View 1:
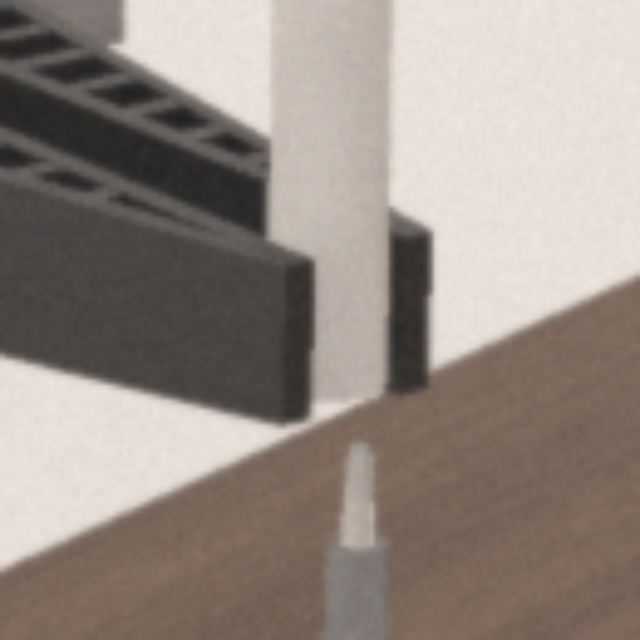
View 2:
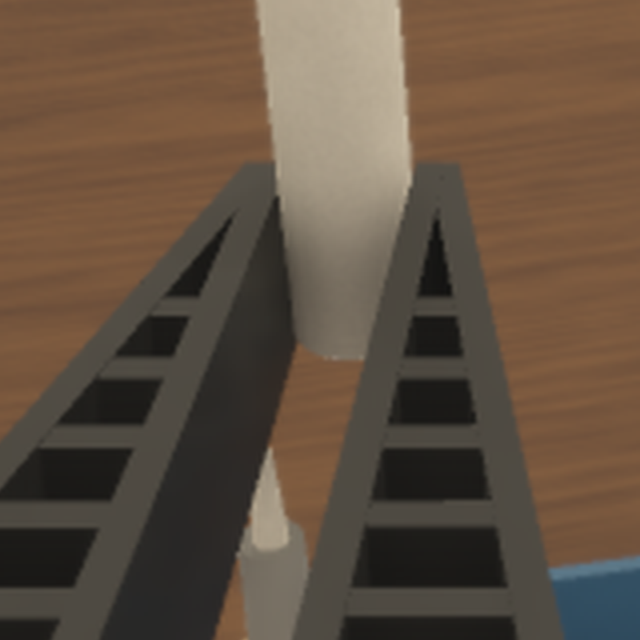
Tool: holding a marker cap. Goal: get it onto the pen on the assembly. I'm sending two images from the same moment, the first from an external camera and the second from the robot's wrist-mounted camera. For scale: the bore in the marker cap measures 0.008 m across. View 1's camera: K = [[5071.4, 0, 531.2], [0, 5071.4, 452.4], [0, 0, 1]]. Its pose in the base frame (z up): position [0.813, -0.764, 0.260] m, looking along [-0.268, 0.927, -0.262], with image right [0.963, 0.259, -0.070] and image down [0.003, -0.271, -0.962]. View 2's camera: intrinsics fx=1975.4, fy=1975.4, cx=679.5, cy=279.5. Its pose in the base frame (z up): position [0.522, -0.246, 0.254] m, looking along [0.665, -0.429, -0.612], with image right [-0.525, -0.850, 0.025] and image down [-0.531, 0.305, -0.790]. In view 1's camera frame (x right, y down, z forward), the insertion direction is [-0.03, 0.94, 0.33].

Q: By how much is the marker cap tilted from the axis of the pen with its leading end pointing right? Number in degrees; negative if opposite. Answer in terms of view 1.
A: 0
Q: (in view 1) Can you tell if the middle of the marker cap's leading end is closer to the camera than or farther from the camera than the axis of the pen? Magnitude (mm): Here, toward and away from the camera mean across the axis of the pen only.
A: closer, 10.3 mm
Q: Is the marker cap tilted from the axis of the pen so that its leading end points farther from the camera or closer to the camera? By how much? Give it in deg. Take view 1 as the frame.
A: 0 deg
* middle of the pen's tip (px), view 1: (359, 446)
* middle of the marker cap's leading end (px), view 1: (326, 383)
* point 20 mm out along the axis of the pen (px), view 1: (362, 260)
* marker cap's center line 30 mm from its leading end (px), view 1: (331, 92)
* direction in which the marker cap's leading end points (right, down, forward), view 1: [-0.03, 0.94, 0.33]
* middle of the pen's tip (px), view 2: (259, 451)
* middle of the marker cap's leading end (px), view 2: (358, 327)
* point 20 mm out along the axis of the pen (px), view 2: (235, 268)
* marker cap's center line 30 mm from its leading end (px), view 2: (331, 32)
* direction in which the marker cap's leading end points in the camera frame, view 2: [0.00, 0.86, 0.51]
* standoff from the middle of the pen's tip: 10.3 mm
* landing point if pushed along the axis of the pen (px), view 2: (367, 418)
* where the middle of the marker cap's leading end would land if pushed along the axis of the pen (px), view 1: (325, 480)
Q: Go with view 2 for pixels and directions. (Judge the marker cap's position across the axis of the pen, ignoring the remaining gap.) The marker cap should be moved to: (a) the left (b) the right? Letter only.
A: a
